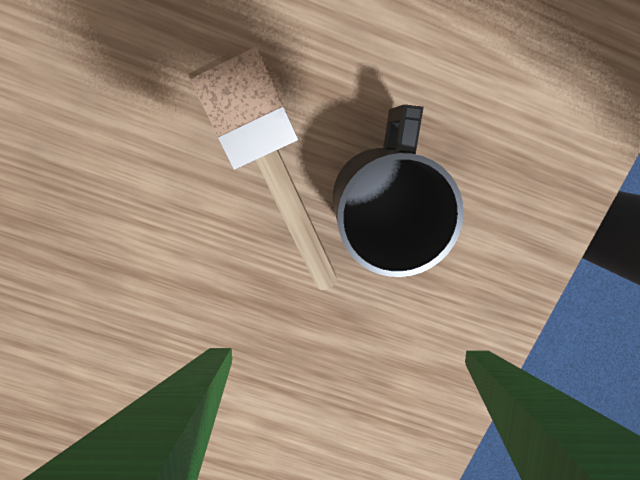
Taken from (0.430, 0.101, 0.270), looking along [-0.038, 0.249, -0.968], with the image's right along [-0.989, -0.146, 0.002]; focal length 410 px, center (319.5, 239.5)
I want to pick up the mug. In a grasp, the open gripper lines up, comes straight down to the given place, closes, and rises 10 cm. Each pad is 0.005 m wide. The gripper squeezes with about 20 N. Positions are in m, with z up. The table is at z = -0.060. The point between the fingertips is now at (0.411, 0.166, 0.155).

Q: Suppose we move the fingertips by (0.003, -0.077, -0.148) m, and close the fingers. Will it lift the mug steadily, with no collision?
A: No.

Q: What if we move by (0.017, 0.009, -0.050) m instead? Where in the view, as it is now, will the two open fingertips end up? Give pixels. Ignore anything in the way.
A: (215, 306) and (383, 307)

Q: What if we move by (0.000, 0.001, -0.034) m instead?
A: (249, 311) and (435, 313)

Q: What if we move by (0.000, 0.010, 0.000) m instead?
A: (229, 381) and (458, 383)
